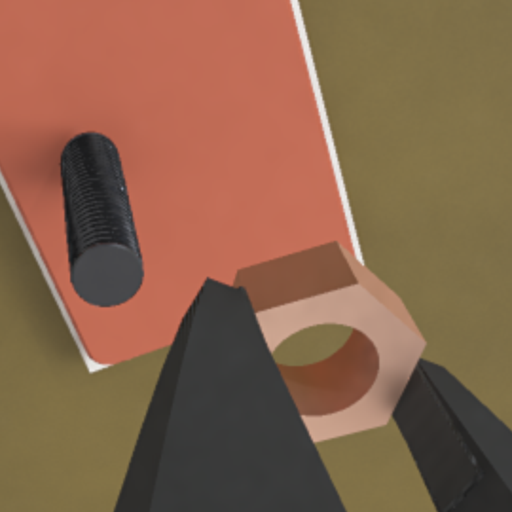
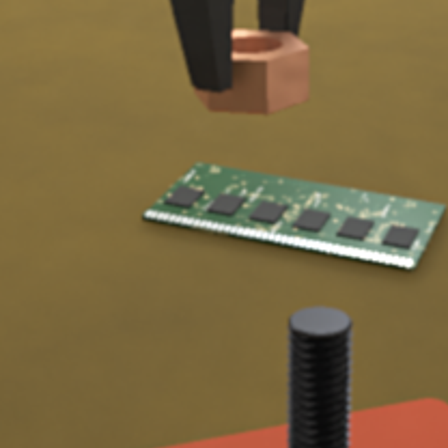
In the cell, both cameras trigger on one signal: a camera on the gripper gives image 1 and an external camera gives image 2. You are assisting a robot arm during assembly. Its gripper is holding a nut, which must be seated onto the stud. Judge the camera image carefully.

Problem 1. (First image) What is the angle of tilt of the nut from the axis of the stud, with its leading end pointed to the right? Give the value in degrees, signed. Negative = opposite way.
2

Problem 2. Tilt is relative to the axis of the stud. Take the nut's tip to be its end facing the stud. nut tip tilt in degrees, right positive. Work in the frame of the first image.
2

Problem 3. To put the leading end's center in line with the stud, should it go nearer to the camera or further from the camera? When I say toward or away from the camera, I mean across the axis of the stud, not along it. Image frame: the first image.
Further
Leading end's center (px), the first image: (302, 322)
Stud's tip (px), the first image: (107, 276)
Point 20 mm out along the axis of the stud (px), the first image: (118, 346)
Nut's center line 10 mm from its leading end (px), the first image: (321, 370)
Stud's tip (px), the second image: (320, 320)
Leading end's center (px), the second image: (251, 97)
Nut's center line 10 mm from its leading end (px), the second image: (249, 45)
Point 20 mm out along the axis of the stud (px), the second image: (321, 217)
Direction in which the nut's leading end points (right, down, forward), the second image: [0.01, 0.93, 0.36]
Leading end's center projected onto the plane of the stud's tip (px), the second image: (252, 274)
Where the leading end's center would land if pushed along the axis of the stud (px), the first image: (243, 194)
